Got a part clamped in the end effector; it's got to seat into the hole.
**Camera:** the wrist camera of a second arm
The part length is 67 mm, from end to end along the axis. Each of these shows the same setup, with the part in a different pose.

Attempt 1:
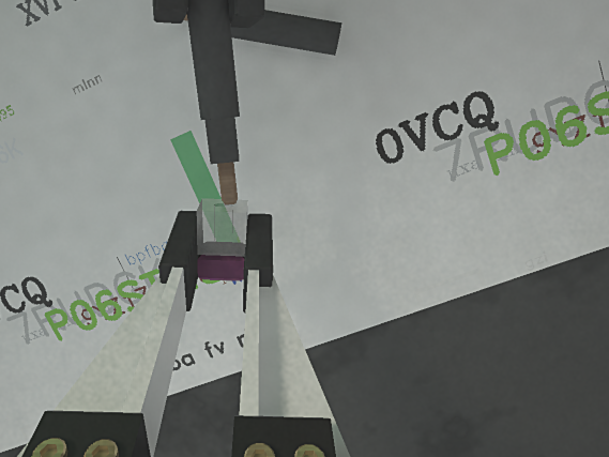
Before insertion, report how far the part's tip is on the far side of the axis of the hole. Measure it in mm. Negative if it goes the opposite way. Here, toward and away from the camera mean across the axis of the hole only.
0
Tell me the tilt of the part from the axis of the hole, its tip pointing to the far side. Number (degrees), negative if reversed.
-5
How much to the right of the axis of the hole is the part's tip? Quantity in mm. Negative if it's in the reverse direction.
2
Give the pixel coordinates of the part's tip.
(230, 203)
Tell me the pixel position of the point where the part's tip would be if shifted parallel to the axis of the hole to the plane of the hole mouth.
(230, 205)
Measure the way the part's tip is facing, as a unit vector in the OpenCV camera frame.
[0.09, 0.95, 0.29]

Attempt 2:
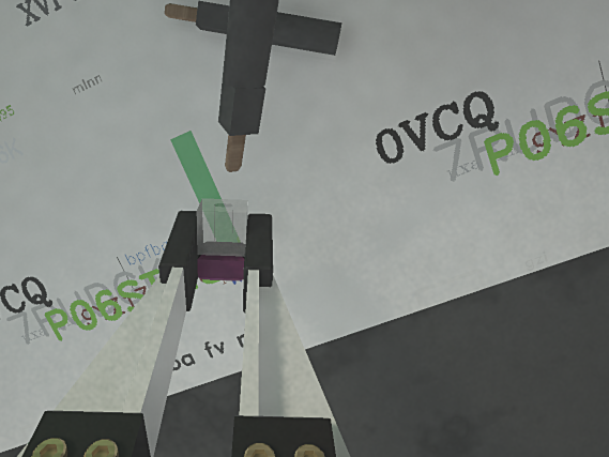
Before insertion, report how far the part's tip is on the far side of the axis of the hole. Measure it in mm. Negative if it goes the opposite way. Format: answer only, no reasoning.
-4
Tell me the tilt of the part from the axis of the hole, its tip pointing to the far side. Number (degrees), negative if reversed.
17
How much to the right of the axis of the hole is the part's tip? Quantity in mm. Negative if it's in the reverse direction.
3
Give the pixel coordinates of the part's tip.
(232, 170)
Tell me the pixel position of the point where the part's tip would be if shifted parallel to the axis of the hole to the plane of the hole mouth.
(232, 209)
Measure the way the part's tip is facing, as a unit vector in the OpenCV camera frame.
[-0.16, 0.78, 0.61]

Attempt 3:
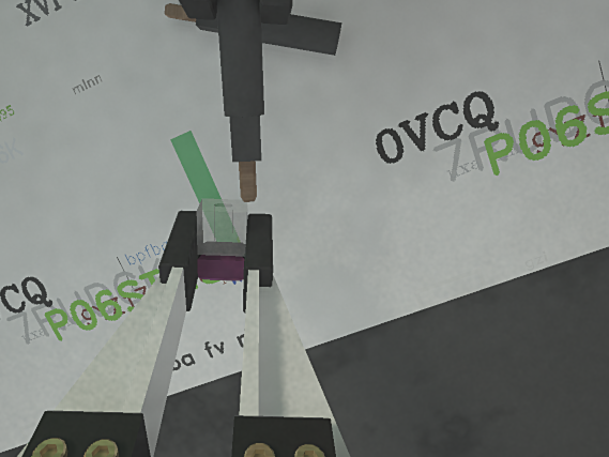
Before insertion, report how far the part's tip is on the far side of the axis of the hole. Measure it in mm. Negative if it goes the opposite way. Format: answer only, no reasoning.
-1
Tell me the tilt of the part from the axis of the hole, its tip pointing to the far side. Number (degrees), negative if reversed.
0
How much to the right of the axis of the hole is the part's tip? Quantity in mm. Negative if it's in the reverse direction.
8
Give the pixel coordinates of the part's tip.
(249, 201)
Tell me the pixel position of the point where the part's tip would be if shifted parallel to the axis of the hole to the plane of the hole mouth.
(248, 206)
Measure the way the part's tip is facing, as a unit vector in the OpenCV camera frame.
[0.03, 0.93, 0.37]

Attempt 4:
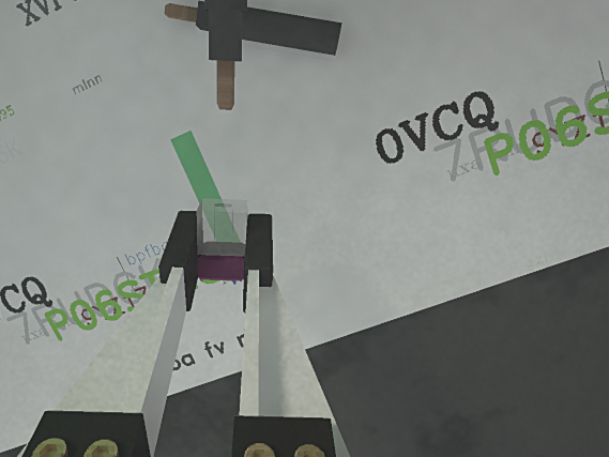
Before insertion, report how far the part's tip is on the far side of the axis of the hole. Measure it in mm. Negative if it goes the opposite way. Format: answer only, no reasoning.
4
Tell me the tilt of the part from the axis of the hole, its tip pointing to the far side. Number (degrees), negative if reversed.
0
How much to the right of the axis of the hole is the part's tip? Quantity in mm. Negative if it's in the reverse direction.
0
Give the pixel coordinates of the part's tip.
(225, 109)
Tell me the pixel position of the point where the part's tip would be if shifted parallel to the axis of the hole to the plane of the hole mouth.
(224, 201)
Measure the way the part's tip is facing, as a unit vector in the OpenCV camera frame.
[-0.04, 0.93, 0.36]

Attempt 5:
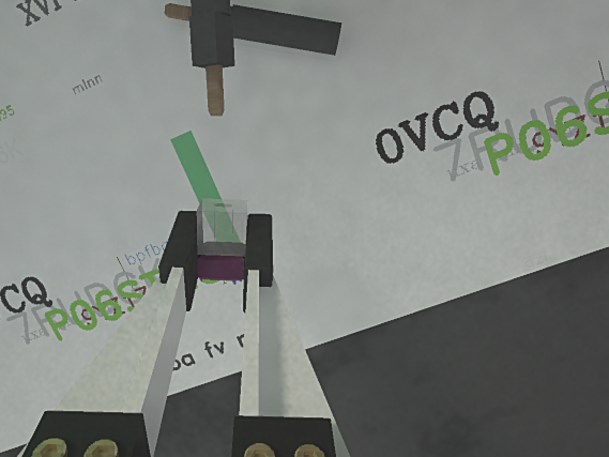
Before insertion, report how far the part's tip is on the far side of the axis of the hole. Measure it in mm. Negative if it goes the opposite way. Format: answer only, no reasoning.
-1
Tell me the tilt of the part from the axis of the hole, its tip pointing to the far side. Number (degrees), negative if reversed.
-9
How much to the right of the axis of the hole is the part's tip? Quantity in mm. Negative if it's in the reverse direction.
-2
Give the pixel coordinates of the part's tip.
(216, 116)
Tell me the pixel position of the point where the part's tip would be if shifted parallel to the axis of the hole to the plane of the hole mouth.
(216, 206)
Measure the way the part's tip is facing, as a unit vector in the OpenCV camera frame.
[0.03, 0.97, 0.22]

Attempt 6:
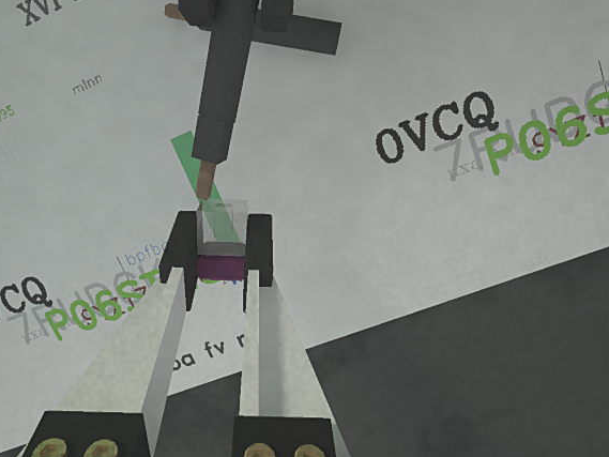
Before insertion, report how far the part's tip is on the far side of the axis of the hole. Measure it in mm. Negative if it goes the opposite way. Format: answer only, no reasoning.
5
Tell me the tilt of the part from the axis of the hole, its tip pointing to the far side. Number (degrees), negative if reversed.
3
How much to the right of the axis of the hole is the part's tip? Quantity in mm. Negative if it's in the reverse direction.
-7
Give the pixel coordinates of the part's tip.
(202, 198)
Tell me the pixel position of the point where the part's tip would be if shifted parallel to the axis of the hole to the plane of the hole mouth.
(202, 199)
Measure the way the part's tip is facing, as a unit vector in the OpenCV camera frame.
[-0.23, 0.89, 0.39]

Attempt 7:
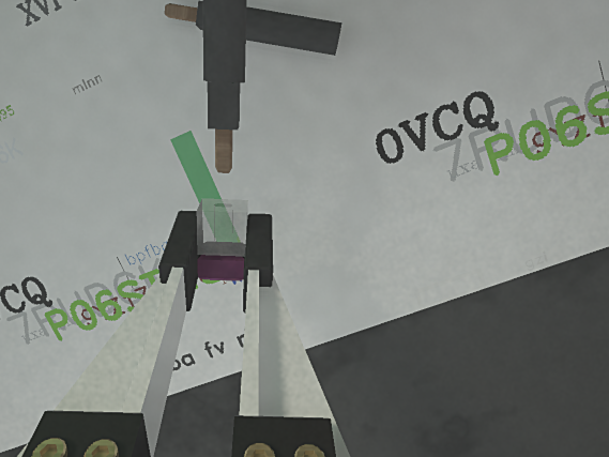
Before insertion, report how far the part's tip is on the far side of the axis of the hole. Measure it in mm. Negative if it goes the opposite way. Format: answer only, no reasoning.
0
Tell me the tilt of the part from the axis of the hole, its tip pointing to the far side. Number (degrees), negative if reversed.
0
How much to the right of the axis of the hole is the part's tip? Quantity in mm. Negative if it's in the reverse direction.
0
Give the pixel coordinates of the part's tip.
(223, 172)
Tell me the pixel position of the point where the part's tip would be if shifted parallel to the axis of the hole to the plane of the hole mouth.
(223, 205)
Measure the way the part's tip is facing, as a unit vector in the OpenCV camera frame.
[-0.04, 0.93, 0.37]

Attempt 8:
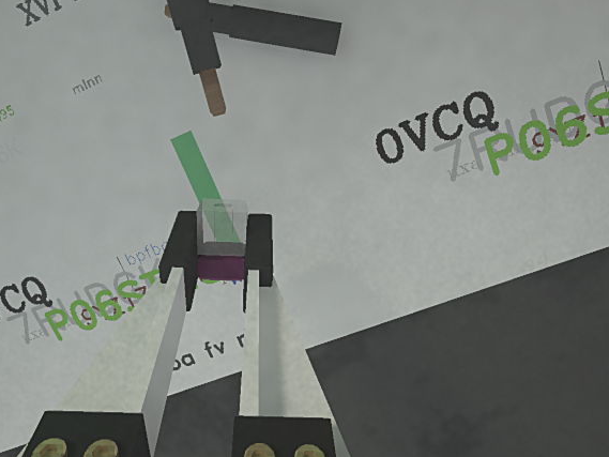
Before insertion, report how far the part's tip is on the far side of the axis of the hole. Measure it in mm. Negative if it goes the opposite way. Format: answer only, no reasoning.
8
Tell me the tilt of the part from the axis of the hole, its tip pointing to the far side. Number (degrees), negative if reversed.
-6
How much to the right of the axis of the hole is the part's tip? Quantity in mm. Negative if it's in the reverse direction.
-1
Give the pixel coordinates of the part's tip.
(219, 115)
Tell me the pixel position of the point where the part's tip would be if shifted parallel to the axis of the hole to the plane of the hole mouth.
(219, 197)
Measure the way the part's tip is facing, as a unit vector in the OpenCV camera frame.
[0.24, 0.93, 0.29]
